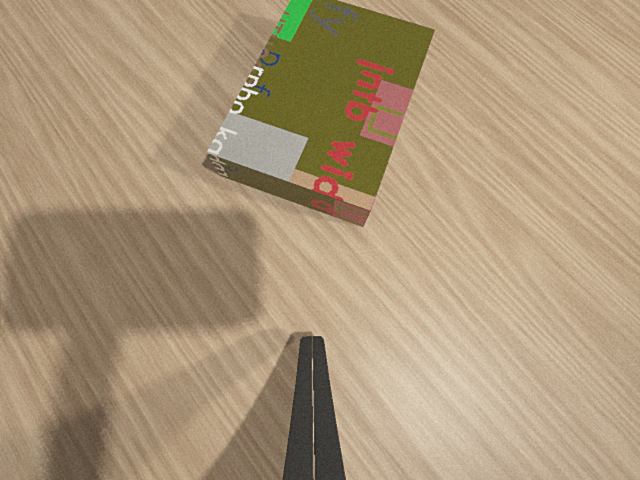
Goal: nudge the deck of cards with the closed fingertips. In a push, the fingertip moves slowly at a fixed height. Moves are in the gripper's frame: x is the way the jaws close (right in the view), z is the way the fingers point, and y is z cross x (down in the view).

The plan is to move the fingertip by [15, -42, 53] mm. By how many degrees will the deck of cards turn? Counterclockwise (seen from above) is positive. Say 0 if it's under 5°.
10

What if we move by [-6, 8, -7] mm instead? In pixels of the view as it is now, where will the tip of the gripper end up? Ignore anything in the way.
[293, 373]

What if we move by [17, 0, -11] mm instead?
[371, 370]
